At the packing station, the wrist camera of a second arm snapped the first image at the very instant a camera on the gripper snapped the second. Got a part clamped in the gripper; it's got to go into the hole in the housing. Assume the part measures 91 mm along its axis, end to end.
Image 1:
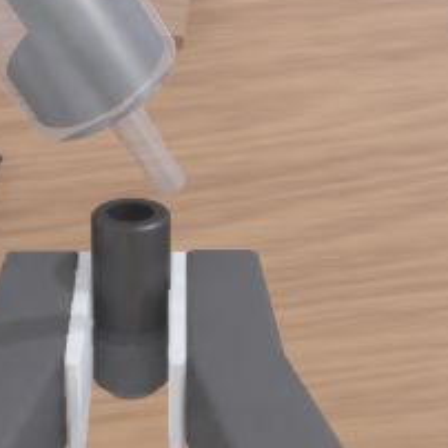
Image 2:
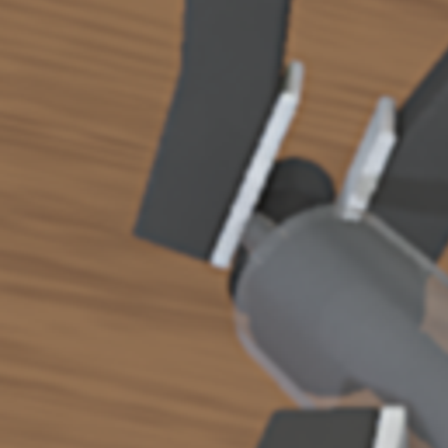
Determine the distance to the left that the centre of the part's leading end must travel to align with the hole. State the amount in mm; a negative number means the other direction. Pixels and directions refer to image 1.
+5
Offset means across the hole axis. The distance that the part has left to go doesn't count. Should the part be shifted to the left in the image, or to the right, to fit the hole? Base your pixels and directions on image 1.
It should be shifted to the left.
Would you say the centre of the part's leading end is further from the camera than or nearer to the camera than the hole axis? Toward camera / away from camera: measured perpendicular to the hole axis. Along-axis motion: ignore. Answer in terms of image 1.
nearer
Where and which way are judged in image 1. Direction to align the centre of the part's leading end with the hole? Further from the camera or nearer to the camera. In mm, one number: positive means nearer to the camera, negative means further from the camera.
-11
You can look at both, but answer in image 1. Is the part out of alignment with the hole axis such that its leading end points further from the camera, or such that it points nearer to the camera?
further
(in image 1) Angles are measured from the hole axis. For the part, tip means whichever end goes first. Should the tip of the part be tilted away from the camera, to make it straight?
No
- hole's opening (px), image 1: [130, 212]
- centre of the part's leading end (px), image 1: [171, 185]
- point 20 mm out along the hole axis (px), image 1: [129, 58]
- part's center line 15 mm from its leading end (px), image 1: [108, 90]
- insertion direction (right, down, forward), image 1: [0.00, 0.98, 0.21]
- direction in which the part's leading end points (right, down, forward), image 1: [0.46, 0.78, 0.42]
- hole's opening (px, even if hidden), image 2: [272, 288]
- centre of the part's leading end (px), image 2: [252, 229]
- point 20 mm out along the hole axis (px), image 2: [248, 389]
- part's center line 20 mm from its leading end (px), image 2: [337, 306]
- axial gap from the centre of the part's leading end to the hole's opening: 8 mm
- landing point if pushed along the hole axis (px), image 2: [261, 194]
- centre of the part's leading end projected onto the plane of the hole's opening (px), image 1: [171, 248]
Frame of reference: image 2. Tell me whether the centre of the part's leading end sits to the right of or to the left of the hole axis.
left
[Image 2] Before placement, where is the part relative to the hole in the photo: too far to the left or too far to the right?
It's too far to the left.
